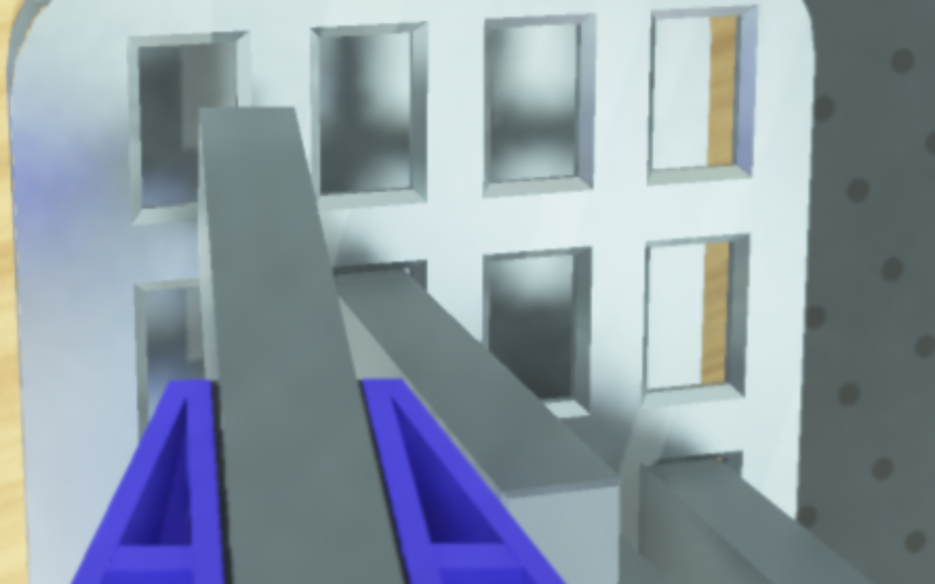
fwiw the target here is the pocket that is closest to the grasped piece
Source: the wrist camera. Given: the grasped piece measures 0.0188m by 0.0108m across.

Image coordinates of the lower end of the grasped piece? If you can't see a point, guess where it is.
(244, 175)
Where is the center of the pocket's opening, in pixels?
(191, 127)
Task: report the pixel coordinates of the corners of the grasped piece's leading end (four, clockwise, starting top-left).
(203, 108), (290, 108), (284, 239), (201, 240)
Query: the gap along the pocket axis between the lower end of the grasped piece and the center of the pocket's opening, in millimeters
5.8 mm
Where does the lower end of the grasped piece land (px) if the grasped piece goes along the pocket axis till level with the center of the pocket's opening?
(234, 163)
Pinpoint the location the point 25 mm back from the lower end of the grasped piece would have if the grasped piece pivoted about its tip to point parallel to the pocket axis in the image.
(303, 245)
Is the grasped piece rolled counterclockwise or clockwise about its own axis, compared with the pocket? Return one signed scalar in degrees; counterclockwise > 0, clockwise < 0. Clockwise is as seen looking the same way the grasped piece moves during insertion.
0.0
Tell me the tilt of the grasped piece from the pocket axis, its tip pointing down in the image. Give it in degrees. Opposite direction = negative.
-16.4
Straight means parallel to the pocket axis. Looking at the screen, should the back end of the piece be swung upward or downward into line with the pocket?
upward
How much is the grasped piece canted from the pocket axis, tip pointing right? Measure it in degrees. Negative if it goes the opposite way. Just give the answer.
8.3
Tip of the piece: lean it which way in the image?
Left
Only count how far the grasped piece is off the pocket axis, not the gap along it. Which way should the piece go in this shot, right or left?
It should go left.
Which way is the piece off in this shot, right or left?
It's off to the right.
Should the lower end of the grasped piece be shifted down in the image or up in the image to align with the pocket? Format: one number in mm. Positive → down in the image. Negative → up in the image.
-4.6
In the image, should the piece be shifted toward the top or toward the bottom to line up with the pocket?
Toward the top
